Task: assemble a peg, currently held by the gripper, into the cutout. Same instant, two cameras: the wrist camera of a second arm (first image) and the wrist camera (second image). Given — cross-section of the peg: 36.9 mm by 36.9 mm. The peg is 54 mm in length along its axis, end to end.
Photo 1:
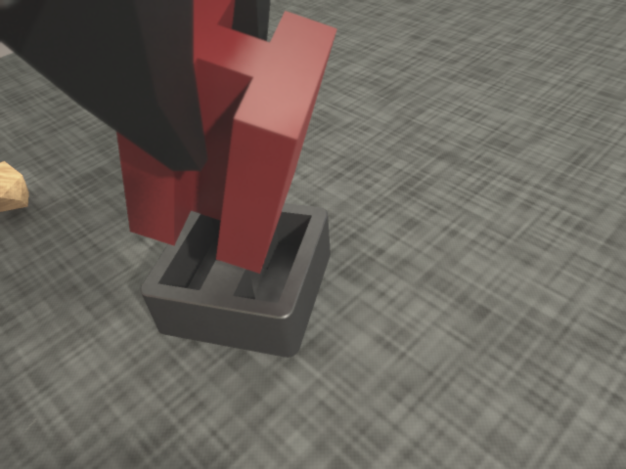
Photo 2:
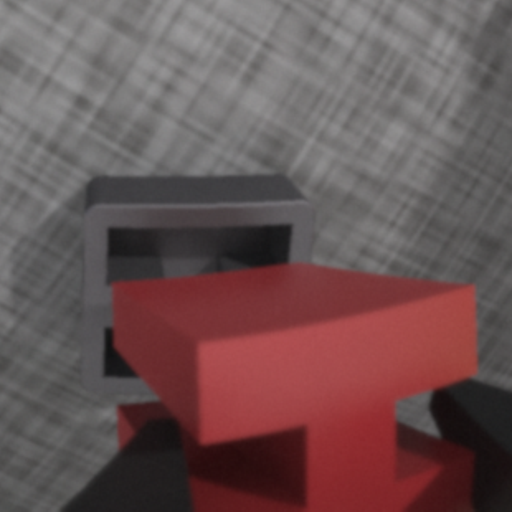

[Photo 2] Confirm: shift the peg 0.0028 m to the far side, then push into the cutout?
Not yet. That move goes the wrong way. Tilt the peg's tail end 14 deg left and 17 deg to the far side, pivoting on its leading end. Turn it 2 deg clockwise, as seen from its tail end. Move the peg 0.0028 m to the near side. Then guide it straight in.
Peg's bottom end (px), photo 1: (217, 201)
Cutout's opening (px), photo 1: (238, 247)
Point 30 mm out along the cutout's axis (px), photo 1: (220, 171)
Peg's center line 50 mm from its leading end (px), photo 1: (232, 66)
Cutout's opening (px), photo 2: (196, 306)
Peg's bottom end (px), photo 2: (213, 365)
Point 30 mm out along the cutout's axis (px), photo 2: (216, 384)
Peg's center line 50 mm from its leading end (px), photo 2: (336, 445)
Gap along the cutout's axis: 0.0196 m
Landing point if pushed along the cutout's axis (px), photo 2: (200, 316)
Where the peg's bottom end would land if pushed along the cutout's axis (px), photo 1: (230, 248)

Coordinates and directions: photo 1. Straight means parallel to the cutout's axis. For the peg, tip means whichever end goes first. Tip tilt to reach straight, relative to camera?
18° toward the camera.

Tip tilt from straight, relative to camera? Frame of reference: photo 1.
18° away from the camera.
